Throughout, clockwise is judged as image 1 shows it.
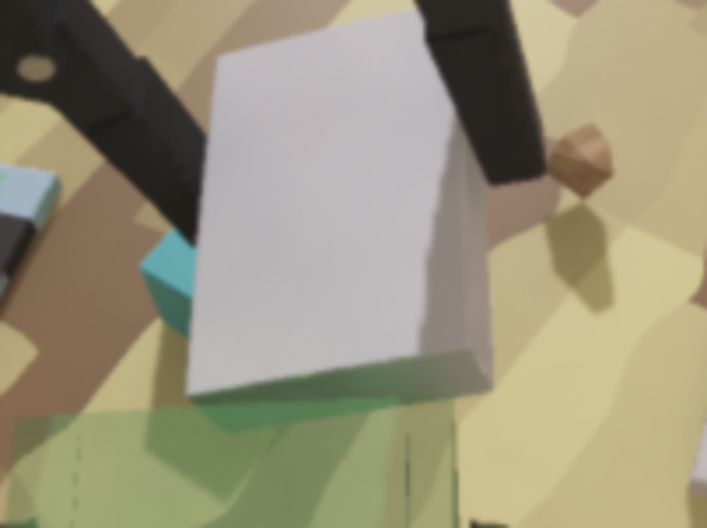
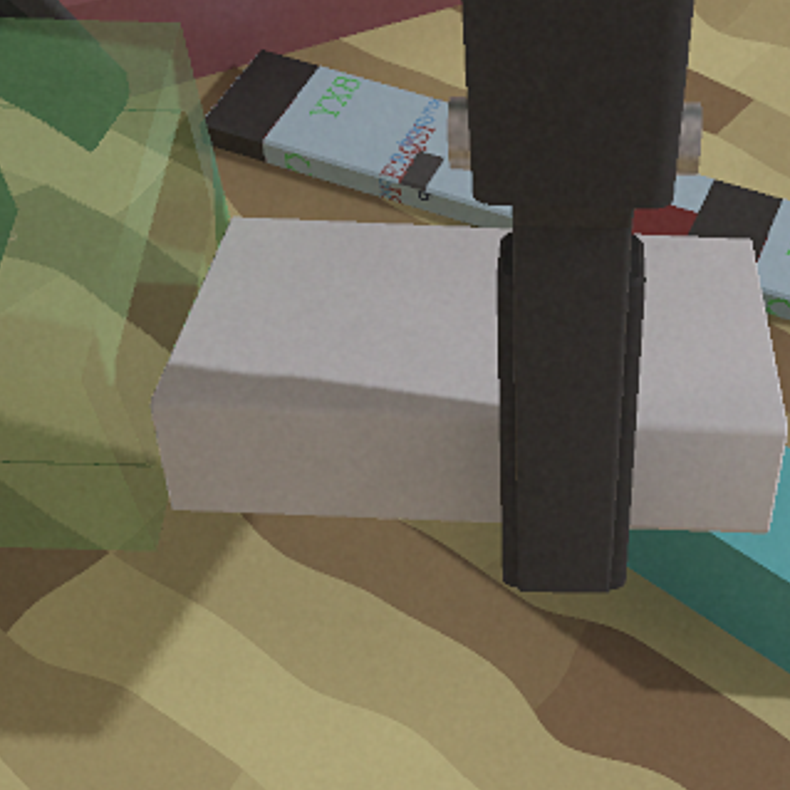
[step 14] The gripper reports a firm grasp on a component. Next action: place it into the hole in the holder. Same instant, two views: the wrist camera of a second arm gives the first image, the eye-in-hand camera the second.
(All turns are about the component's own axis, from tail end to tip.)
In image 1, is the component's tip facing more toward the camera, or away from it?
Toward

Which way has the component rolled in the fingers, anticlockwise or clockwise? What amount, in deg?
0°
